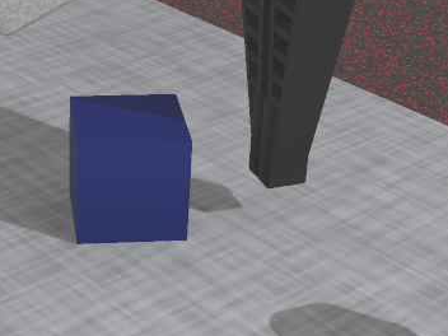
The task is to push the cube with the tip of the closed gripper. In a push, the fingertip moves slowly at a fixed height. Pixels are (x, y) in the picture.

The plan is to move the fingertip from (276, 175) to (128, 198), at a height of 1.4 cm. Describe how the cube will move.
It slides, and turns clockwise by about 30° (seen from above).
